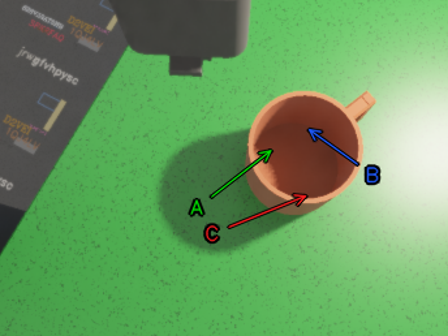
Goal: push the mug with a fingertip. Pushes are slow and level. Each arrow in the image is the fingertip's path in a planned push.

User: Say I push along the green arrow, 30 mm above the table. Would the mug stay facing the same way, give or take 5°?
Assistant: No
